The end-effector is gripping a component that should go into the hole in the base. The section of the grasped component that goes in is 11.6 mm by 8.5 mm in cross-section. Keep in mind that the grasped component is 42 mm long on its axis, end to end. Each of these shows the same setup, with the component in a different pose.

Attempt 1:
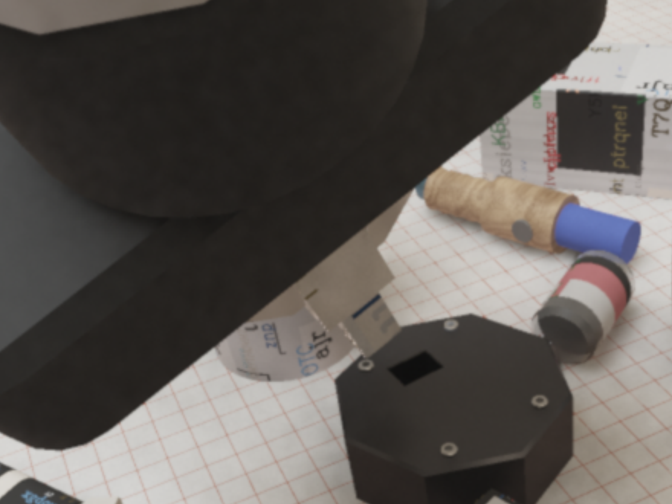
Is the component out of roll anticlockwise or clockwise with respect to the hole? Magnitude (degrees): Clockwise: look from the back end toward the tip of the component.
clockwise, 1°
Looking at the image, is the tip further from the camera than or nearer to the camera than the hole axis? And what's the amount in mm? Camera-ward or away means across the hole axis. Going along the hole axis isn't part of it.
nearer, 6.4 mm
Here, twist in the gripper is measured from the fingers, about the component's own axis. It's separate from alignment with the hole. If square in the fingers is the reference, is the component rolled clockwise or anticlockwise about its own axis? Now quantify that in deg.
0°
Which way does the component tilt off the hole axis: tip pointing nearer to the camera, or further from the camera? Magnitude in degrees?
further, 9°

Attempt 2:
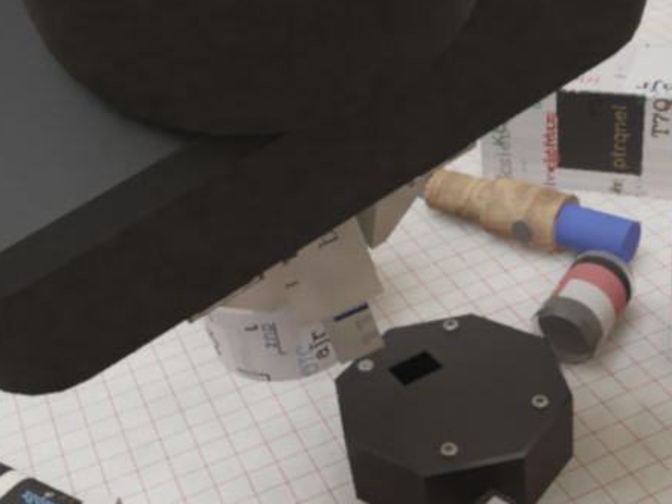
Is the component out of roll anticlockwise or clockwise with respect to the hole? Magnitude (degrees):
clockwise, 15°
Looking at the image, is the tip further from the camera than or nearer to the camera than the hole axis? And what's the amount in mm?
nearer, 15.1 mm
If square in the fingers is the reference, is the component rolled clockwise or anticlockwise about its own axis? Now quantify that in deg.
clockwise, 15°
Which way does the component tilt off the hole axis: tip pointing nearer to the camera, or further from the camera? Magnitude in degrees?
further, 4°

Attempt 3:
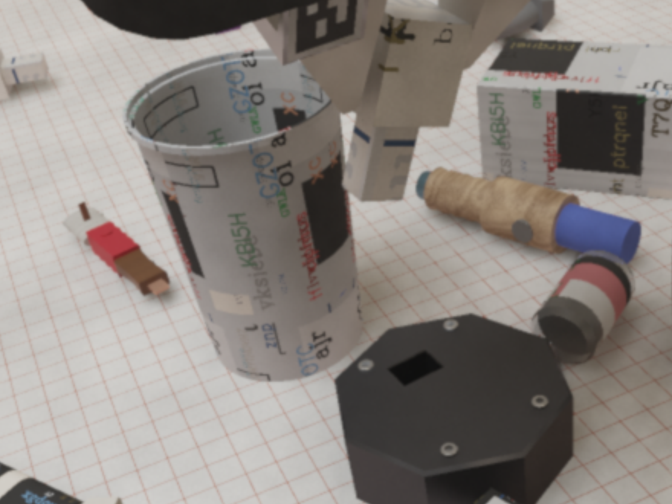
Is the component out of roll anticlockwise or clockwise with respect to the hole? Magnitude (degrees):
anticlockwise, 1°
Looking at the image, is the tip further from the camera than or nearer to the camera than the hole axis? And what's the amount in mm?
nearer, 3.4 mm
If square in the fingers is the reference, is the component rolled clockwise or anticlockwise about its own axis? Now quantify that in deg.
anticlockwise, 1°
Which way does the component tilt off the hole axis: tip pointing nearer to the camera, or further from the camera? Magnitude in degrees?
nearer, 8°

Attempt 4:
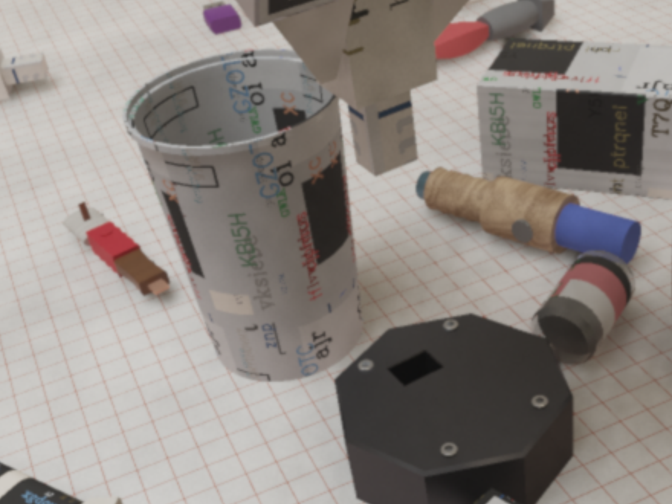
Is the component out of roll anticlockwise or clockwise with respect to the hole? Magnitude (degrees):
0°
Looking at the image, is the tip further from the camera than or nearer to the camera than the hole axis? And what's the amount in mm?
0.0 mm
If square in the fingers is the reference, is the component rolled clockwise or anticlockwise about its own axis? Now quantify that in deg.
0°
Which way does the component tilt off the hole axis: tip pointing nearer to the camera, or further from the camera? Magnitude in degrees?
0°

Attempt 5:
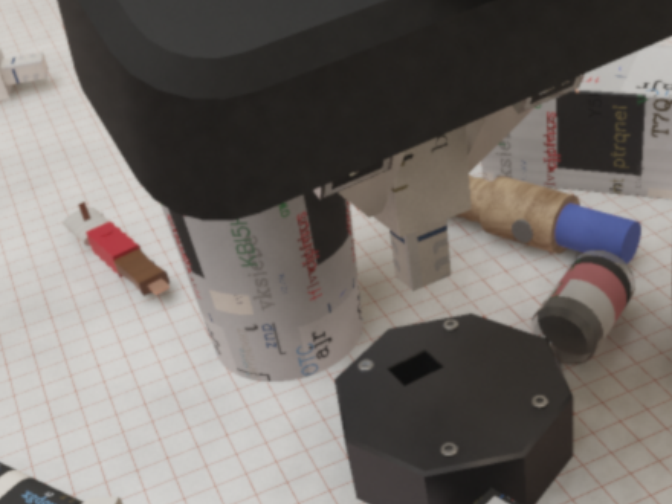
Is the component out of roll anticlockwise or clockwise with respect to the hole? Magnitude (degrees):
0°
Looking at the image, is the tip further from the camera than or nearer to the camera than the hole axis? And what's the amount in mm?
further, 3.4 mm
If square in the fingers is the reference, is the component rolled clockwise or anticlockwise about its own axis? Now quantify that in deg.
0°
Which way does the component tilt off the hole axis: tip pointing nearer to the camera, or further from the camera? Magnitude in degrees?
nearer, 3°

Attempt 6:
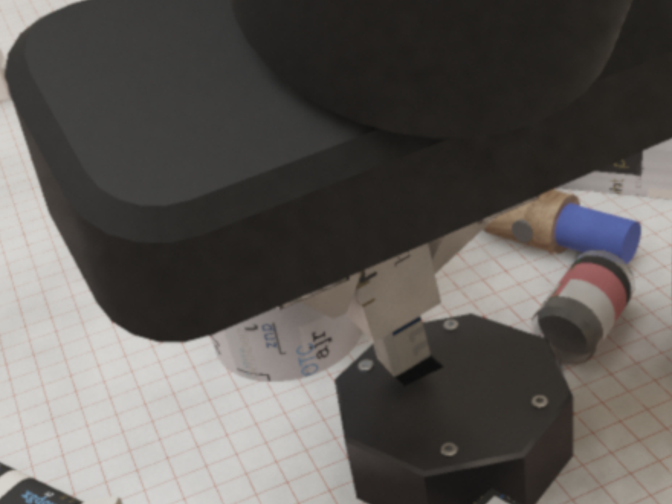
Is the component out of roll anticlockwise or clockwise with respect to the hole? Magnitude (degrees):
clockwise, 1°
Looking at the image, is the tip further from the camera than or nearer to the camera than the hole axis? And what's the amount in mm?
nearer, 1.3 mm
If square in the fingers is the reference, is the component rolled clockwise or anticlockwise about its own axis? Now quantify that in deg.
0°
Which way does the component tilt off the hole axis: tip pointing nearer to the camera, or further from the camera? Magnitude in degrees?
further, 5°

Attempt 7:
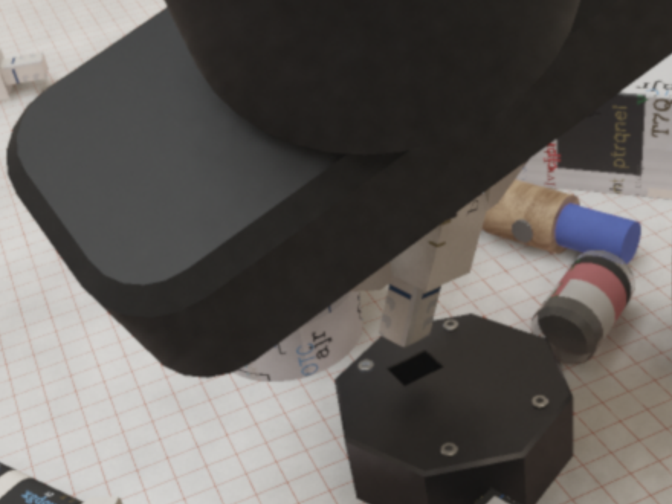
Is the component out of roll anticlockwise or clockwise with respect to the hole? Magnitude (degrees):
anticlockwise, 22°
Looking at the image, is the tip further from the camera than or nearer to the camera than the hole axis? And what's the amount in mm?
nearer, 1.3 mm
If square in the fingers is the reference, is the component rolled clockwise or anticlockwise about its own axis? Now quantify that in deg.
anticlockwise, 24°
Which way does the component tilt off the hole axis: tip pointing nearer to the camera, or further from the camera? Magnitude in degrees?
nearer, 9°

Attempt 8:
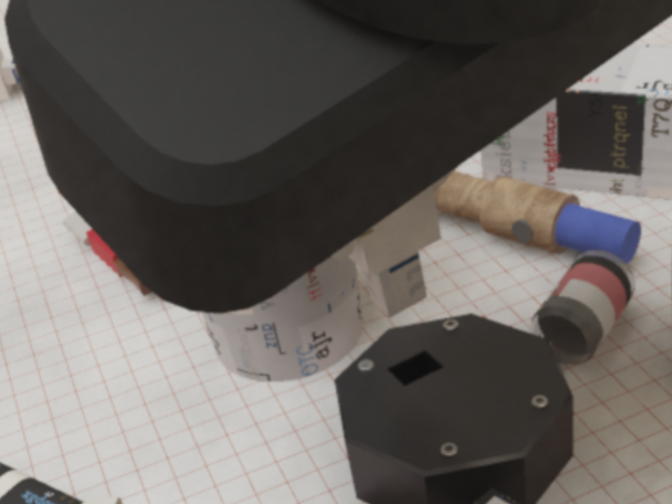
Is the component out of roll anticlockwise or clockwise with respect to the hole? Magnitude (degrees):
0°
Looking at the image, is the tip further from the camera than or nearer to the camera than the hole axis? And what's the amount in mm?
nearer, 0.4 mm
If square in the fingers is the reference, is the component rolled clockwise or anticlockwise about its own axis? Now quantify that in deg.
clockwise, 10°
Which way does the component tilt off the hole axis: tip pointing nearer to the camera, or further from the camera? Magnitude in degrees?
further, 5°
